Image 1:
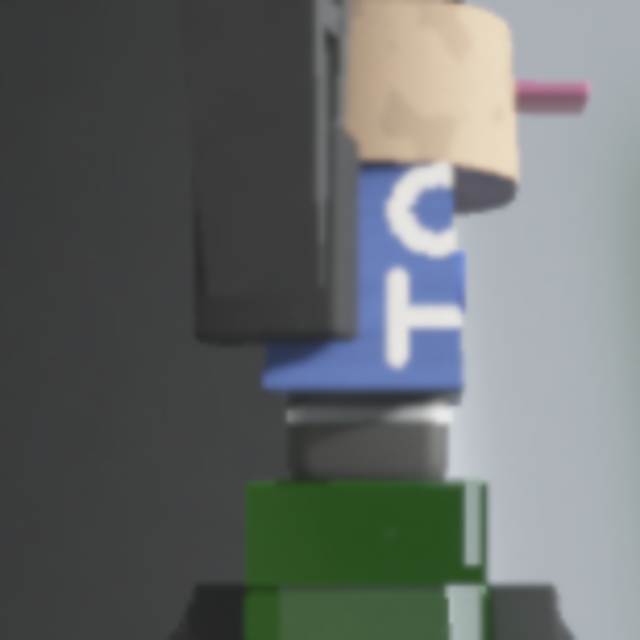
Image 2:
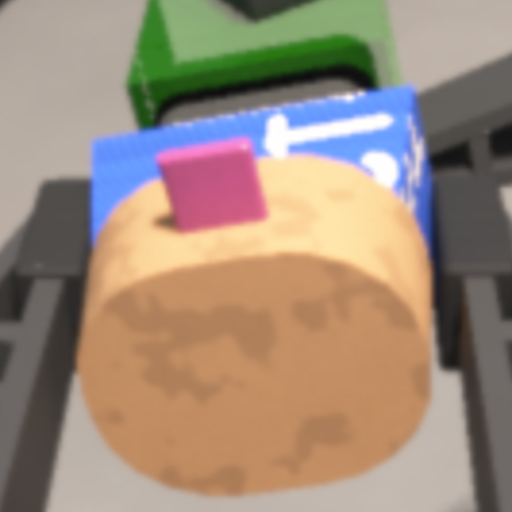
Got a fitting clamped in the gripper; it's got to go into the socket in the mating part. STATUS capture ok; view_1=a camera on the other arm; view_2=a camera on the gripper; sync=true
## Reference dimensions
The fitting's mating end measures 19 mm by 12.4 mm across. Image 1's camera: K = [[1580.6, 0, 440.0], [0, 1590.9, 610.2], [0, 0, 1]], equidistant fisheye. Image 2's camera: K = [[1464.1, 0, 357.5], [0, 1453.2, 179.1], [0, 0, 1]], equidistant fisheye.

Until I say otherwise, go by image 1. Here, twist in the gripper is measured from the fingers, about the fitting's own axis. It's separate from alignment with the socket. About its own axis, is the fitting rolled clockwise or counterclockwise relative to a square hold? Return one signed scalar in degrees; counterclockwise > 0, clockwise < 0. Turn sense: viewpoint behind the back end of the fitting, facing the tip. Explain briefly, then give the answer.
Across its tip, its midline runs from (299, 478) to (445, 477)
Square in the fingers, that would run from (302, 478) to (443, 477)
So it's rolled about 11° counterclockwise
=> 11
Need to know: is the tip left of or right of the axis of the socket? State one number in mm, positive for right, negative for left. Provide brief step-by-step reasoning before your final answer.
Tip at (372, 477), socket at (373, 480)
Gap along the axis ≈ 0.2 mm
Pushed straight in, it lands at (372, 480)
Its miss has a component of 0.7 px left
Scale that way ≈ 12.41 px/mm
Offset = 0.7 / 12.41 = 0.1 mm
=> -0.1
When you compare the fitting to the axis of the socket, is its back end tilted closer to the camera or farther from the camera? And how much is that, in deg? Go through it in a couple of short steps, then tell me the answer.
If it were straight, the fitting would be seen about 90° from end-on
It's seen about 90° from end-on
Its back end leans 90 - 90 = 0°
=> 0 deg
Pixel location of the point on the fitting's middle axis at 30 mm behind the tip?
(373, 110)
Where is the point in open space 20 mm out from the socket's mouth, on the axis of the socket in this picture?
(373, 232)
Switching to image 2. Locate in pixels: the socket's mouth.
(273, 145)
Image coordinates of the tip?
(269, 147)
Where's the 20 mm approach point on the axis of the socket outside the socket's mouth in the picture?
(267, 261)
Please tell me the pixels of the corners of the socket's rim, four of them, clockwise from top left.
(146, 97), (370, 58), (396, 191), (183, 226)
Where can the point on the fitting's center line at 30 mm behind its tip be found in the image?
(257, 336)
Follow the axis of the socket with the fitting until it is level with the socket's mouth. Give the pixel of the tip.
(269, 146)
